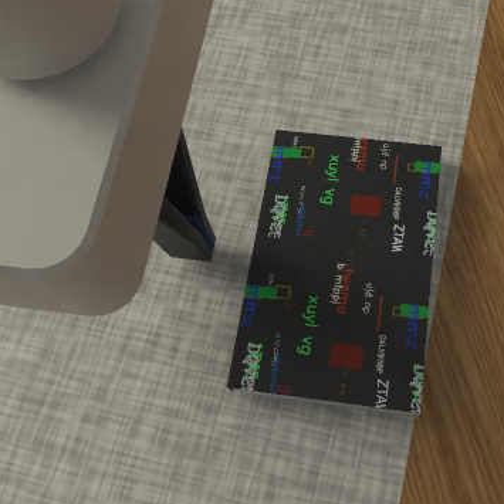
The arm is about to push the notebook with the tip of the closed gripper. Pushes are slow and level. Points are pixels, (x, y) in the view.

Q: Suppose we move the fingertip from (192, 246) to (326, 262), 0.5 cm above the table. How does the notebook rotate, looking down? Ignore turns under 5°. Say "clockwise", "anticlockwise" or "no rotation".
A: no rotation
